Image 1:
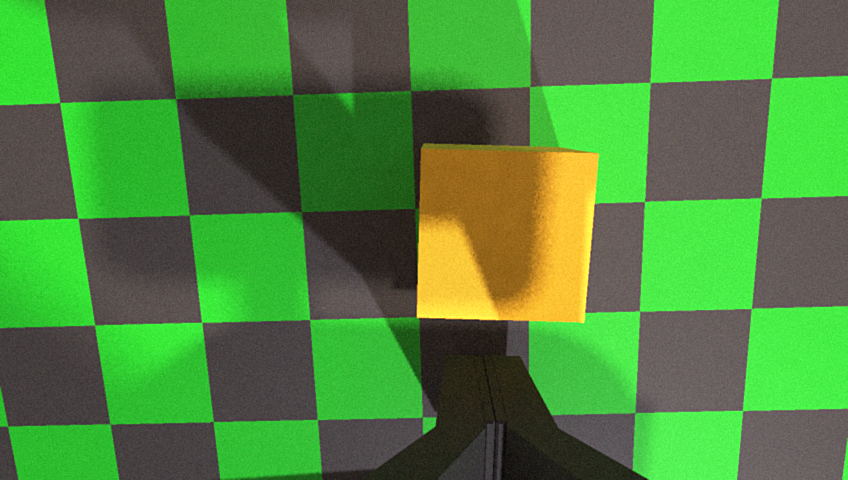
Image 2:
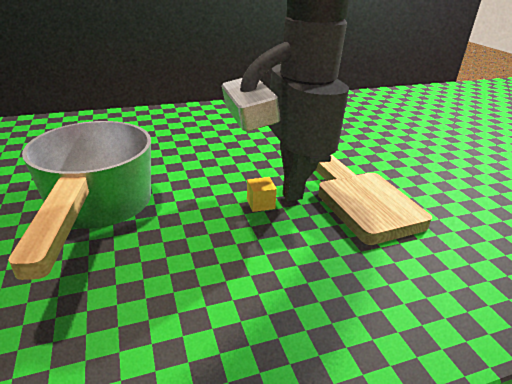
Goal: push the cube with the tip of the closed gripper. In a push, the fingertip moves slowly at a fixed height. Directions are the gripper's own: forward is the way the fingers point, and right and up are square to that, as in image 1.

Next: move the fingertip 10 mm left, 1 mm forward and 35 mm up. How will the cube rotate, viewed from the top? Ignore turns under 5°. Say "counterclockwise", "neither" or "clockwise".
clockwise

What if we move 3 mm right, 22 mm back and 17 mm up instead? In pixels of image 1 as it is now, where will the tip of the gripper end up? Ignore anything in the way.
(515, 371)

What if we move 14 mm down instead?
(478, 465)
